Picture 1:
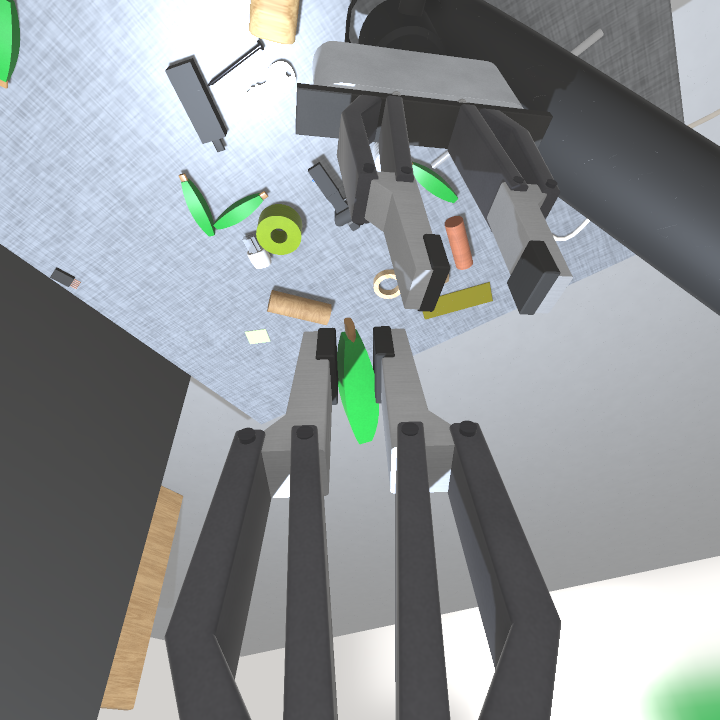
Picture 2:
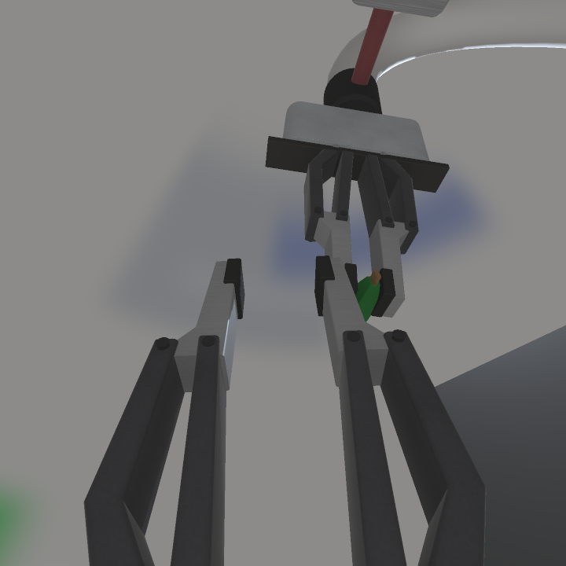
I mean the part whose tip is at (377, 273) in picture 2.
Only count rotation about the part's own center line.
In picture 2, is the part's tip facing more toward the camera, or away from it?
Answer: toward
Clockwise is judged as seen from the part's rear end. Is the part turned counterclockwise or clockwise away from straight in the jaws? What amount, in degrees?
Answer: clockwise, 15°
